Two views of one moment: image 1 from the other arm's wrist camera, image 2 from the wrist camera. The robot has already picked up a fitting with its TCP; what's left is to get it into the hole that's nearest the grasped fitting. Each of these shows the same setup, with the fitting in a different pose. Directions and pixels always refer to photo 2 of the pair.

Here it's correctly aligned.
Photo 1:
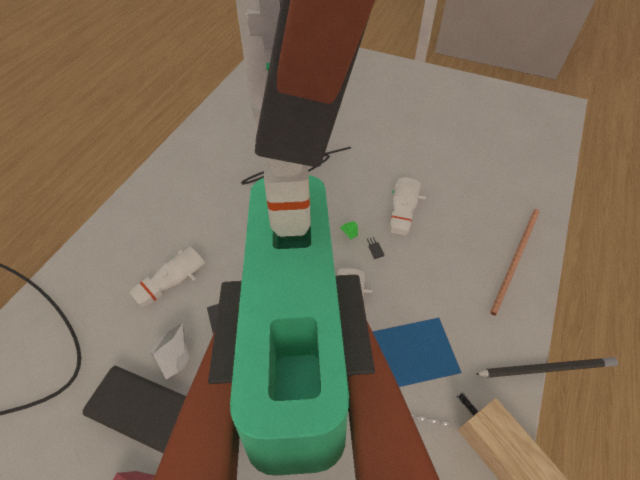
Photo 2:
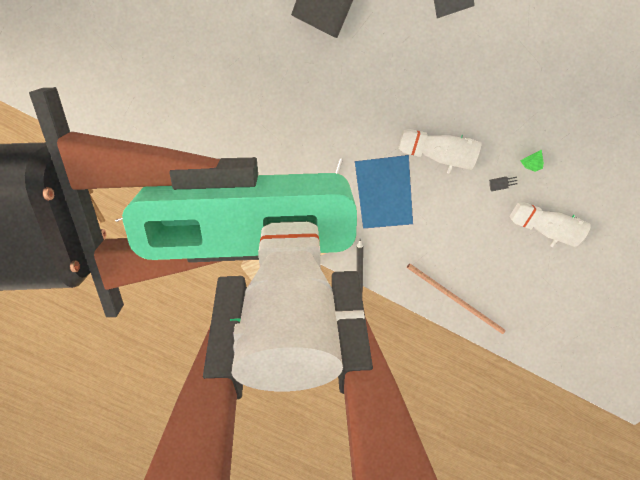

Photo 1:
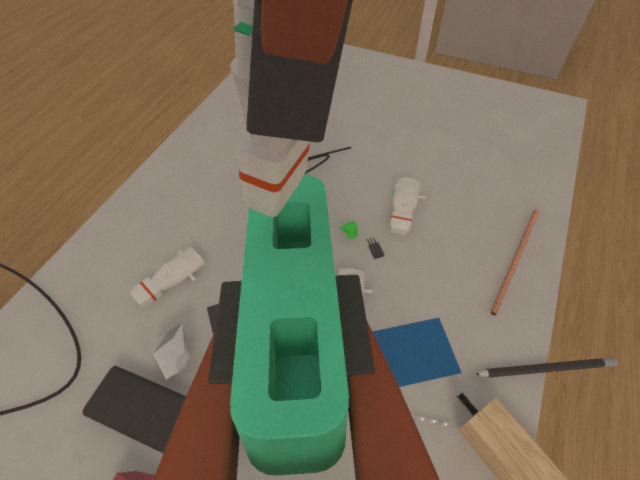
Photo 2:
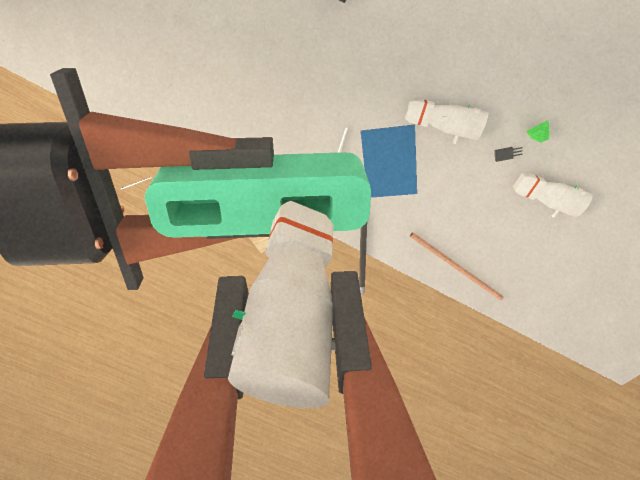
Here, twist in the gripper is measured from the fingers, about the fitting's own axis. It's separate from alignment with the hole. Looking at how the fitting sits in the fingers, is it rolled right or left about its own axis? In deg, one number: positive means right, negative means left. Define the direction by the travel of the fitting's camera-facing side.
25
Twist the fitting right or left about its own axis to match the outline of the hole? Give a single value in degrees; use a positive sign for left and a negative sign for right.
26
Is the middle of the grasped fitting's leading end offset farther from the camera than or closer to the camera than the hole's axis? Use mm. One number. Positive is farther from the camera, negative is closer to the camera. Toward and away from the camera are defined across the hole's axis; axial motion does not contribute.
-5
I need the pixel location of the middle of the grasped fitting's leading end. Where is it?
(304, 216)
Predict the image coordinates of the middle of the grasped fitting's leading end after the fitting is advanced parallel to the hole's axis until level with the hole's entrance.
(303, 199)
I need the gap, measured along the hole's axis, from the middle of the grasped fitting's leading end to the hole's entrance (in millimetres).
14 mm

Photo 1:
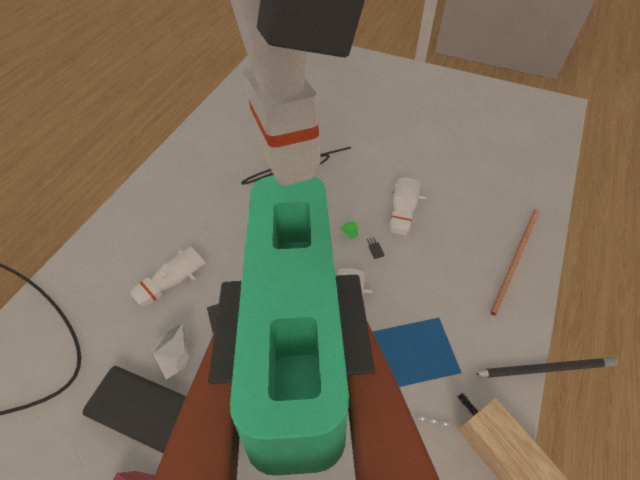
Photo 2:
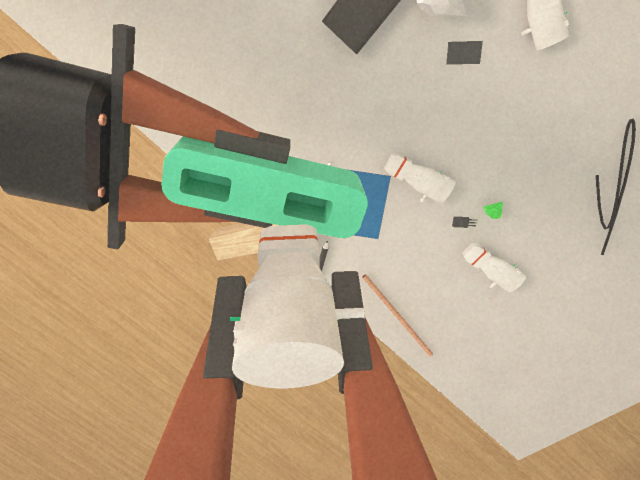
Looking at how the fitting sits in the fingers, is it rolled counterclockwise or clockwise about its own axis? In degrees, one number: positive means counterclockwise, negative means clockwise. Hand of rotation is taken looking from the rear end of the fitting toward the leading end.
0
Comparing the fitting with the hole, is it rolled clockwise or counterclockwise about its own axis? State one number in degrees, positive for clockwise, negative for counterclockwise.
-16
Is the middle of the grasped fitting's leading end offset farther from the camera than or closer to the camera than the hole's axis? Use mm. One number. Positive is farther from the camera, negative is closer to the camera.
-1
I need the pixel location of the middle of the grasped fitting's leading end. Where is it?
(289, 235)
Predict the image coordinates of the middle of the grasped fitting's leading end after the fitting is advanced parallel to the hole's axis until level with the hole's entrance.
(290, 205)
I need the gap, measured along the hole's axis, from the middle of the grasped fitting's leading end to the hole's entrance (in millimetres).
29 mm

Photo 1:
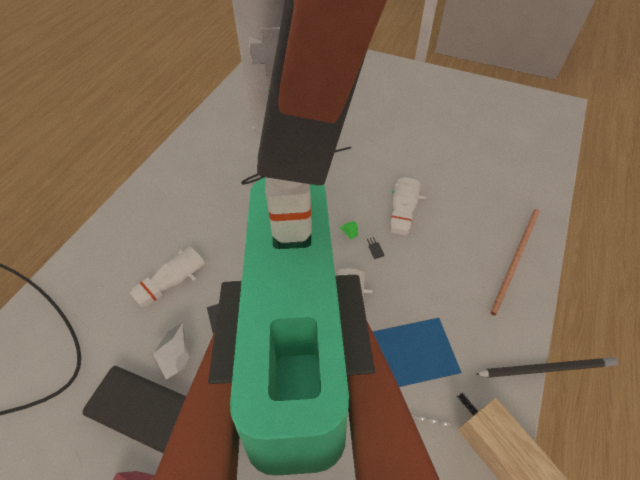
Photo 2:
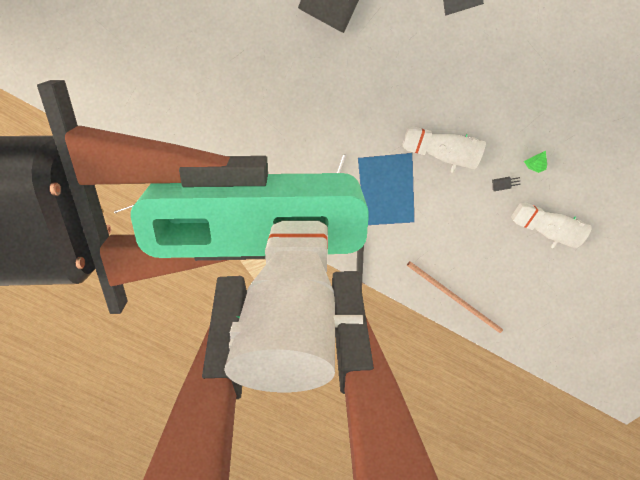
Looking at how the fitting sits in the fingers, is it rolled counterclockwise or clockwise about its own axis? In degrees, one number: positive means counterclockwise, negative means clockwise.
0
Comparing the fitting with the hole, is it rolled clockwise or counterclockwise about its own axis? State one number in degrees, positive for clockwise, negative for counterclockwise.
-1
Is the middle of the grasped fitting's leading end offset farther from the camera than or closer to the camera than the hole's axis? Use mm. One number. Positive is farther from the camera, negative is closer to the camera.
0
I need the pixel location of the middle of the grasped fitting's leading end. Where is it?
(300, 231)
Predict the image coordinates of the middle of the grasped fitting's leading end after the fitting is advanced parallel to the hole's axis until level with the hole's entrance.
(300, 230)
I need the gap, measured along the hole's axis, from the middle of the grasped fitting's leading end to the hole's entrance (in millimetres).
1 mm

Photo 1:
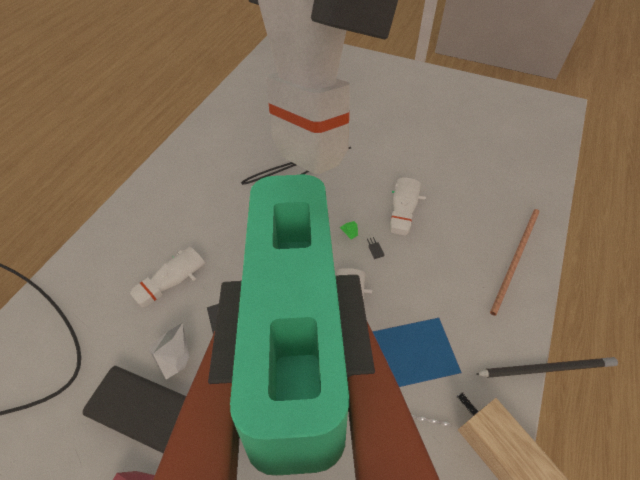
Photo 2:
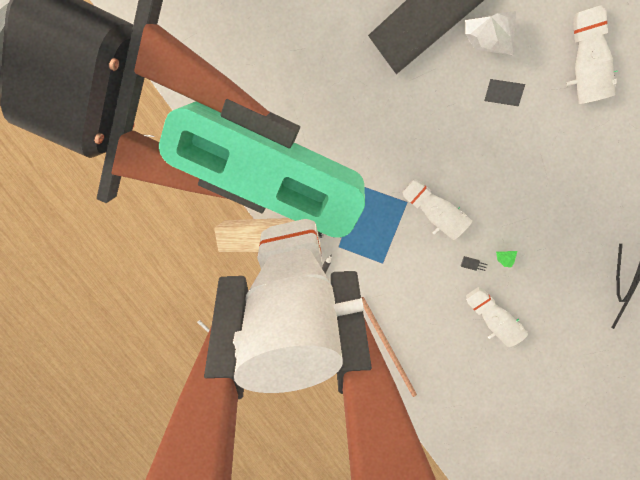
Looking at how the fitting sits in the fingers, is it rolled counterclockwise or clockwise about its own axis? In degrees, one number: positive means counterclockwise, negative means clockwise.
12
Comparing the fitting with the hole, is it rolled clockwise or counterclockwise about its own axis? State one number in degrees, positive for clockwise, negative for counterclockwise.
-37
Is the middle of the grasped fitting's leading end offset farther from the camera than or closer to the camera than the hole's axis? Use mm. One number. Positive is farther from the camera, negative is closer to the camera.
7
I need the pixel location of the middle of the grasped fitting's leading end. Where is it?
(290, 232)
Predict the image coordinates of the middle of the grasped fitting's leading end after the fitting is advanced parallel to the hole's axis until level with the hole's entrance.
(298, 210)
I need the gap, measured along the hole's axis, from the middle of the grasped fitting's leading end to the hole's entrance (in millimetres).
24 mm
